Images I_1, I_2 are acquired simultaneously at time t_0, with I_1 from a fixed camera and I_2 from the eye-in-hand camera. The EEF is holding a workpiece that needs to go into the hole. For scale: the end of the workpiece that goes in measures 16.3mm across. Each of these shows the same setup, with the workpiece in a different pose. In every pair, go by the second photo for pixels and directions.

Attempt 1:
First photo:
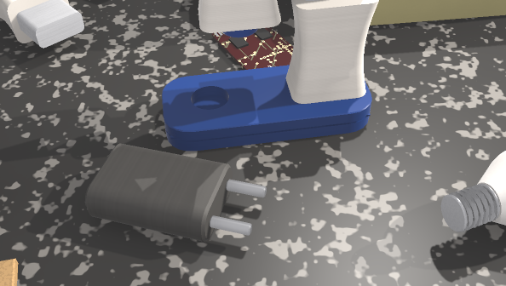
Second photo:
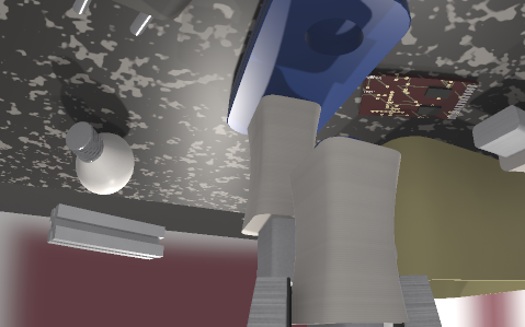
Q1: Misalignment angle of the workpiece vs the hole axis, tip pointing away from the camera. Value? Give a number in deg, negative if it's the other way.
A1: +2

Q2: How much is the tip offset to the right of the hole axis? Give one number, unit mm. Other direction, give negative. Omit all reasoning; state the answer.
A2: +1.1

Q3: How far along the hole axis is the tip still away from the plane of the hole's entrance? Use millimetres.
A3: 27.7 mm

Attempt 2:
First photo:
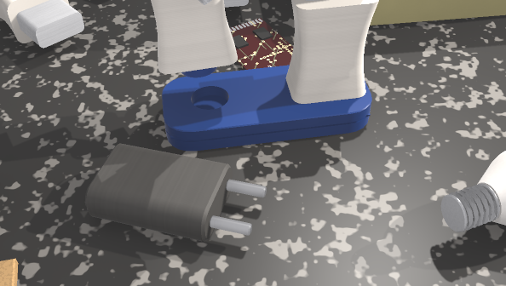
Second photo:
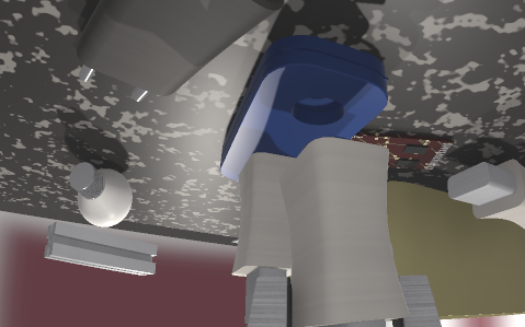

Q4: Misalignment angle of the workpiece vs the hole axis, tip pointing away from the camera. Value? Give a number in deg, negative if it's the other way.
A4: +1

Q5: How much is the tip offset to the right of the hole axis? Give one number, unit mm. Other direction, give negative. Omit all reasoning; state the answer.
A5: +3.4

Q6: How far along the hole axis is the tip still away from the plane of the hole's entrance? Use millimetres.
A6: 14.3 mm

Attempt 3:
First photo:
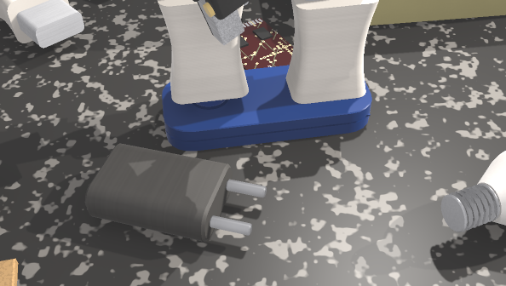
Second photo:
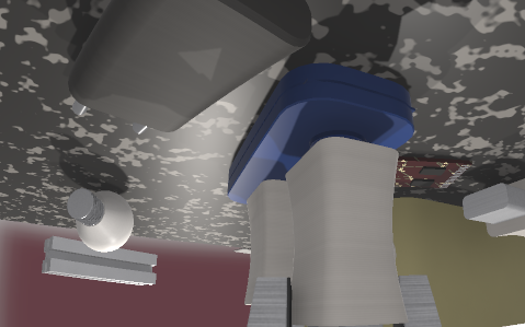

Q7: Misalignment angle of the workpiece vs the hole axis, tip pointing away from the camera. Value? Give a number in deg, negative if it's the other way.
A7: 0

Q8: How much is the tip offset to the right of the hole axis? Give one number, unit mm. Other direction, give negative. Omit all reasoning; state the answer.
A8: 0.0

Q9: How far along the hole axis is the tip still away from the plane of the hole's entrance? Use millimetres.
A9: 1.2 mm

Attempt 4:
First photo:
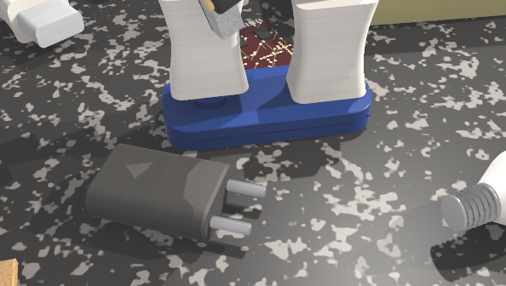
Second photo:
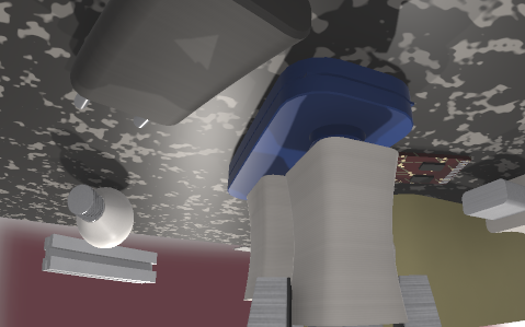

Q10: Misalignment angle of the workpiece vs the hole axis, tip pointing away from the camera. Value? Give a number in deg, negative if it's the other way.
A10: 0

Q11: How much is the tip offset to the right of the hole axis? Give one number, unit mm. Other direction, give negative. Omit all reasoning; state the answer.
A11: 0.0

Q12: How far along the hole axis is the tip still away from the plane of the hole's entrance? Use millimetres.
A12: 3.0 mm
